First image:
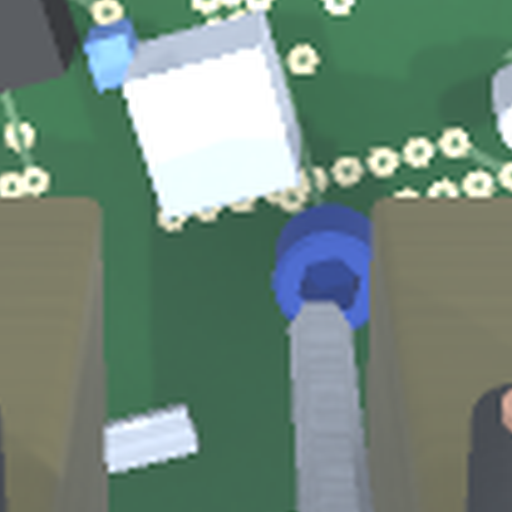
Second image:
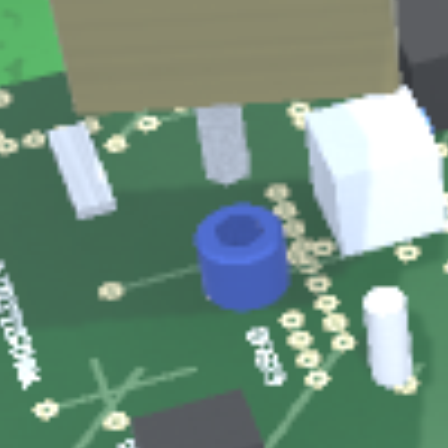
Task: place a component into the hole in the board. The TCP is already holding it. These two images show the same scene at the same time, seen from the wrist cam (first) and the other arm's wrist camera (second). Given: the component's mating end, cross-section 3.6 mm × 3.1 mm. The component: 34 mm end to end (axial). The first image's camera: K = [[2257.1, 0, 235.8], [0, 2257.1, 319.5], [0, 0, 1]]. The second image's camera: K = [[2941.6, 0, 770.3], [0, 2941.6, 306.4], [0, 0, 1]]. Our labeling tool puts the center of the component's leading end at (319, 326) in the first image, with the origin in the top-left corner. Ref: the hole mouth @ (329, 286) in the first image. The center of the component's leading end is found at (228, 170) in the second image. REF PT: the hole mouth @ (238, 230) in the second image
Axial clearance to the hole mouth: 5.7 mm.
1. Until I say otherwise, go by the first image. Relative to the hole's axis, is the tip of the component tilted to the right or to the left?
Left
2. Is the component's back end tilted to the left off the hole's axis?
No
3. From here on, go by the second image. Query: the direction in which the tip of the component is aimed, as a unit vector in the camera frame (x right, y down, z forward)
[-0.02, 0.68, 0.73]
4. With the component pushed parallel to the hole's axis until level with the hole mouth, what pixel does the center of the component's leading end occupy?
(236, 225)
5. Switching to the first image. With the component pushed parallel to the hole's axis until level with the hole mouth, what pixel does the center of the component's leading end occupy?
(319, 289)
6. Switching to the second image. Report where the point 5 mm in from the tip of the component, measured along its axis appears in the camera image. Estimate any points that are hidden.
(220, 122)
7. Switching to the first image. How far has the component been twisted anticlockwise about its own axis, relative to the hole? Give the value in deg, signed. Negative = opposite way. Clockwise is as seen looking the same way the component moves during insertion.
-16.1
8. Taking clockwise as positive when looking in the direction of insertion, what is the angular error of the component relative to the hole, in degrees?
16.1°
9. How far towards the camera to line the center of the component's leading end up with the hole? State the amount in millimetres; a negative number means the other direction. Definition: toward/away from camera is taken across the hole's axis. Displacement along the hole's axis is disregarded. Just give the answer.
0.2
